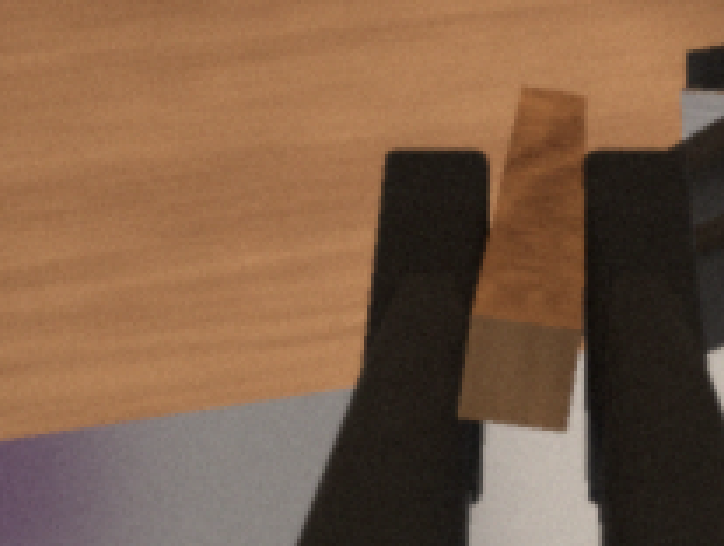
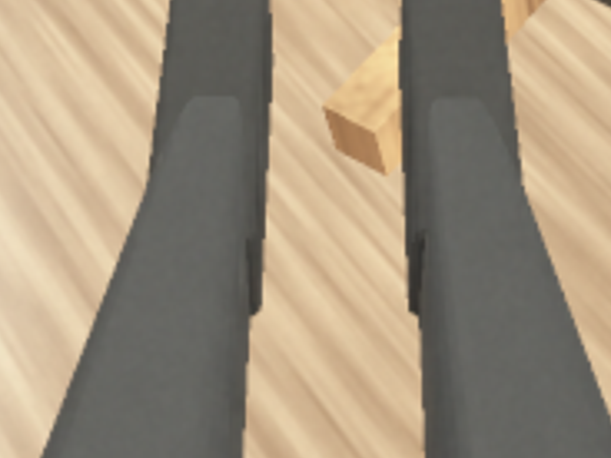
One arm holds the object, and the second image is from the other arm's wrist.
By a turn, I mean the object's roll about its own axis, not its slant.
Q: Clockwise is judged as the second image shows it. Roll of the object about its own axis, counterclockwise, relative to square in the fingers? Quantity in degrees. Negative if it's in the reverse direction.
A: 8
